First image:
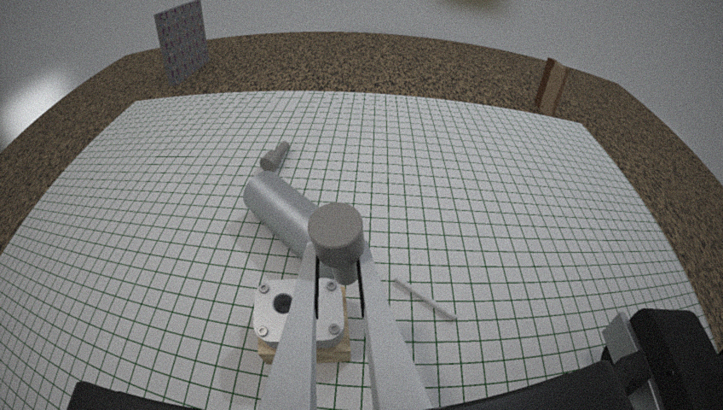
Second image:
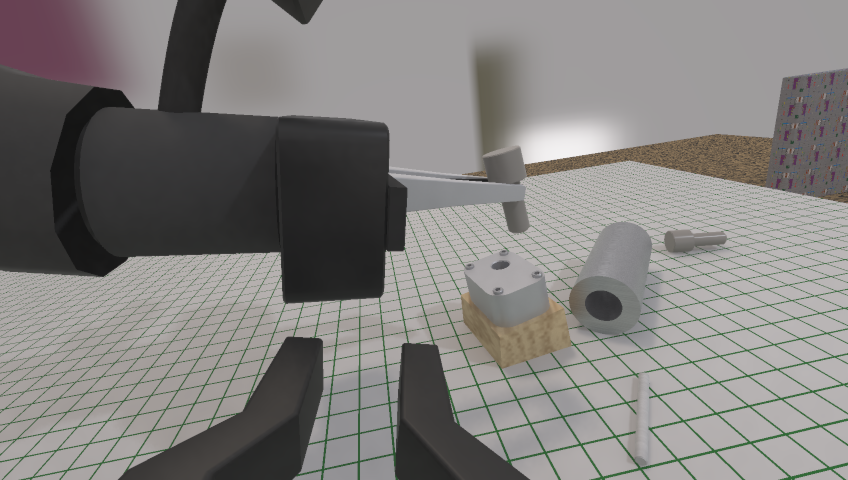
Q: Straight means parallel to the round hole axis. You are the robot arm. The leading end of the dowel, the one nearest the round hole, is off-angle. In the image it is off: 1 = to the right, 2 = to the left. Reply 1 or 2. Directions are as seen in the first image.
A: 1

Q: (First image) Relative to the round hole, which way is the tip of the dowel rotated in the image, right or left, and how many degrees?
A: Right, 6 degrees

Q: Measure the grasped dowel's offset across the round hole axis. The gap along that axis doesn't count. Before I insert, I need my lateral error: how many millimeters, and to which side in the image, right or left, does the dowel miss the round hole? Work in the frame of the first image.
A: 33.5 mm, right
